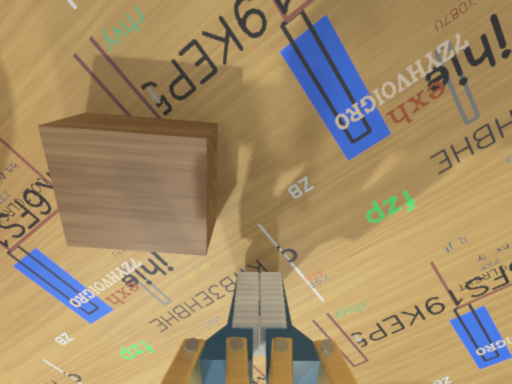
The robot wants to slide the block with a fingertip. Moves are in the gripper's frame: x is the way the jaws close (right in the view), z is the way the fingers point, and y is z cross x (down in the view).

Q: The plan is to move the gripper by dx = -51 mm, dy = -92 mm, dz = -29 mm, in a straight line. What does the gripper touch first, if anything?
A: The block

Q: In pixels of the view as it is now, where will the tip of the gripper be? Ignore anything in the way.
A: (48, 74)

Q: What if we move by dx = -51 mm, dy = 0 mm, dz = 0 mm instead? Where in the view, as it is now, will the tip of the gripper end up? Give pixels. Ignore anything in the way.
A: (152, 284)
